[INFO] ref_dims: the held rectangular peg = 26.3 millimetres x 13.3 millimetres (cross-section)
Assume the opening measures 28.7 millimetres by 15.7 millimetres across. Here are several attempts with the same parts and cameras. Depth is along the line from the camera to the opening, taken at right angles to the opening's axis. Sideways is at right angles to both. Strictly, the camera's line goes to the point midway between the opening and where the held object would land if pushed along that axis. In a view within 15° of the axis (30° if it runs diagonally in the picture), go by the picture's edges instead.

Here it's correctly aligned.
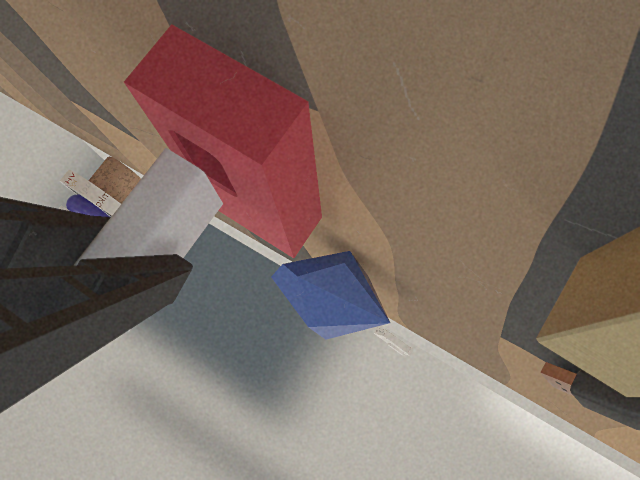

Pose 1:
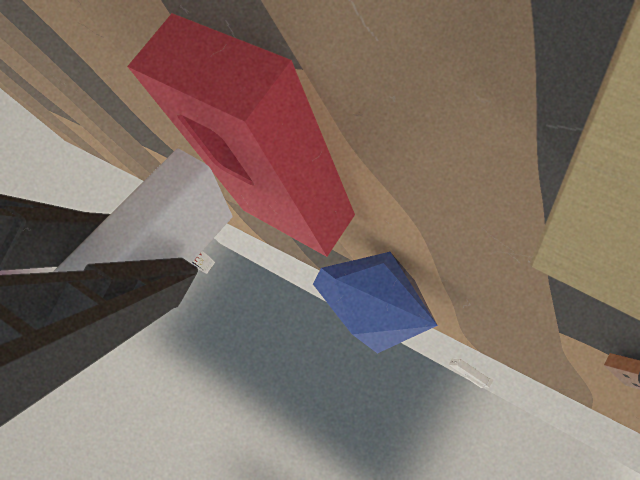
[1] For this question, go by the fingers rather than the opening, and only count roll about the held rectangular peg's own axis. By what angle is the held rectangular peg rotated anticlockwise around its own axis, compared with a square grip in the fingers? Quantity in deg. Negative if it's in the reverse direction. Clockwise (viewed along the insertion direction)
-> 11

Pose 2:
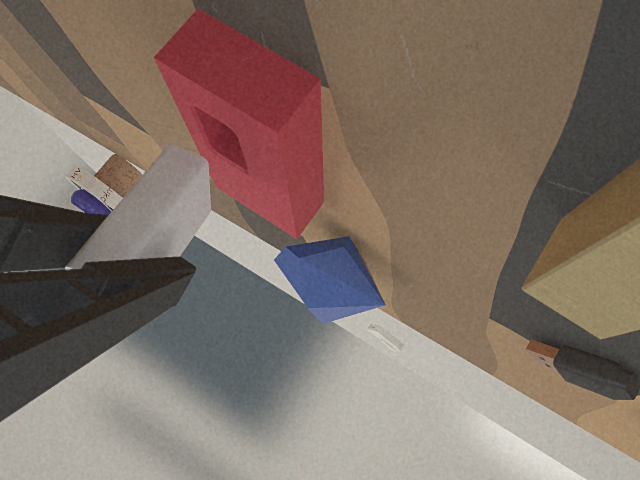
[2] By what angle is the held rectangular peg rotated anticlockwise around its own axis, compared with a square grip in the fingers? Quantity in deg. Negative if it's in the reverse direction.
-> 1

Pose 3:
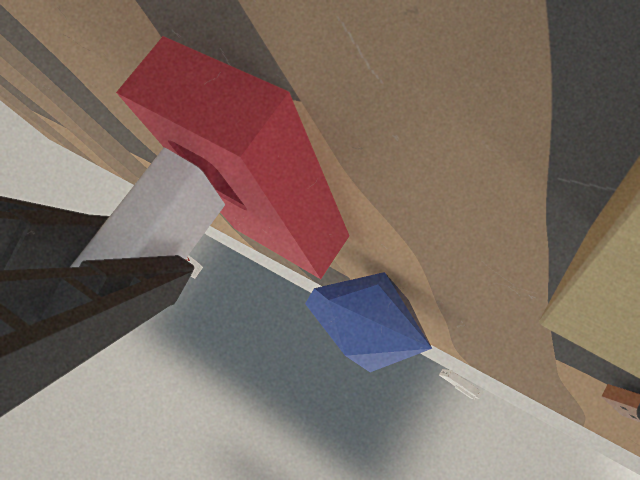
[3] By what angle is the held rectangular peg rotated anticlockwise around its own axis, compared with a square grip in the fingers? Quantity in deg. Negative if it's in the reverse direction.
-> 4

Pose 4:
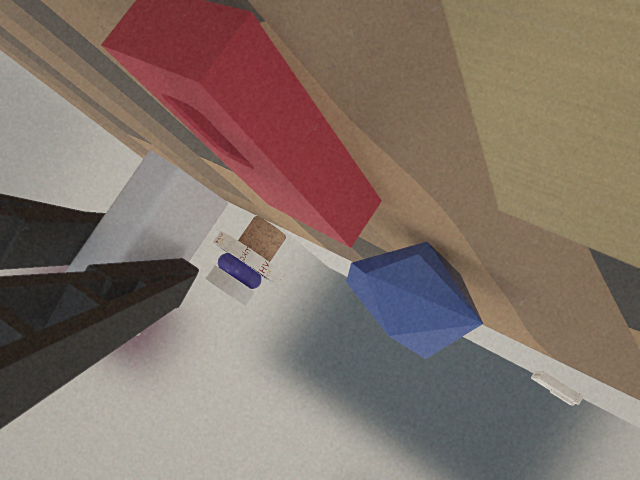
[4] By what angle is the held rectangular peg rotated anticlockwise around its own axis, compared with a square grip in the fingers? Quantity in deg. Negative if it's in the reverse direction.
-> 14

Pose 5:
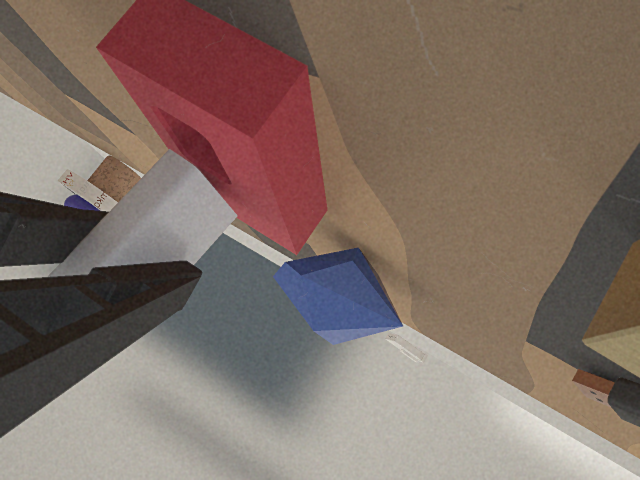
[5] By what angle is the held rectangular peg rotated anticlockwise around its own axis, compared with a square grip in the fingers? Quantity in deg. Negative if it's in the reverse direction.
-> 20

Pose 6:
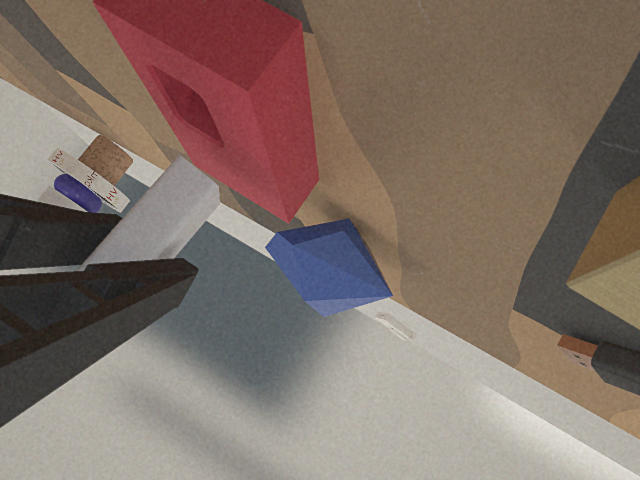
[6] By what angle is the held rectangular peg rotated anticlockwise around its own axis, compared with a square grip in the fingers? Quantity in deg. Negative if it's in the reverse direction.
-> -14

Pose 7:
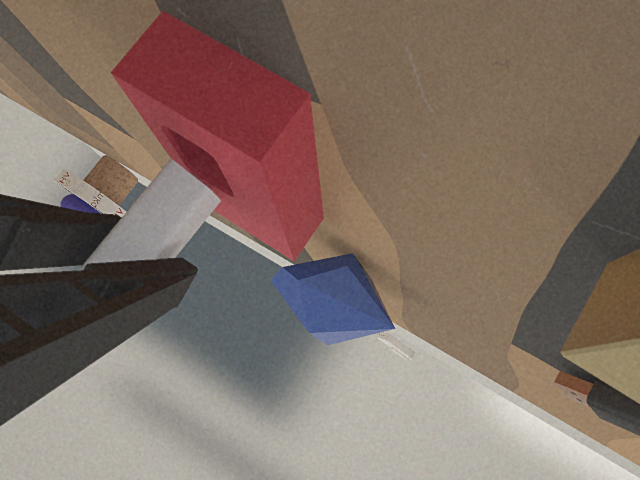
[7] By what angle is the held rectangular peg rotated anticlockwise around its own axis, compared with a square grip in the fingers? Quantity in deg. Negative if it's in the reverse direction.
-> -13
